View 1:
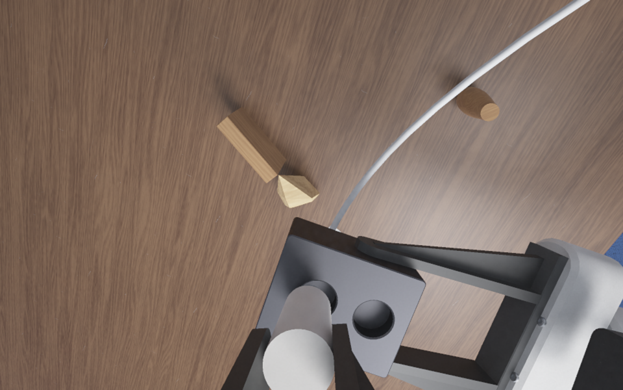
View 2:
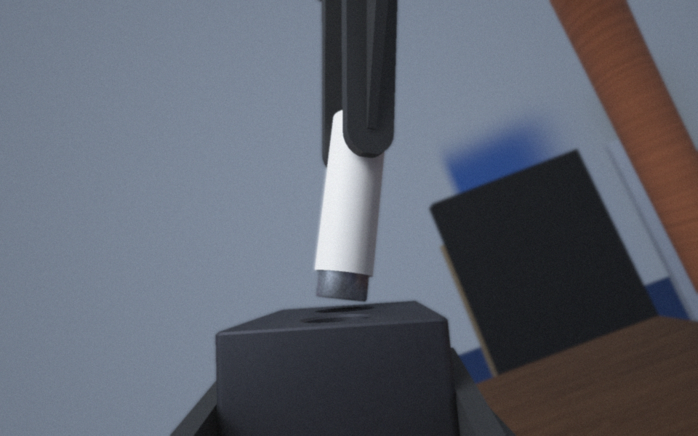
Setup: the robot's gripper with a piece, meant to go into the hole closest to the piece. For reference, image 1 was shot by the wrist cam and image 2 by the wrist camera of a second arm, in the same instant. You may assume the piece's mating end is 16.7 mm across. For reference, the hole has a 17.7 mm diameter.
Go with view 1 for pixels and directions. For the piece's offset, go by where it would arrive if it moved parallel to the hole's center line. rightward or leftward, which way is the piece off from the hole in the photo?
leftward
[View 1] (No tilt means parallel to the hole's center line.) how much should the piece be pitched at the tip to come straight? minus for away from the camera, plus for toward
+11°
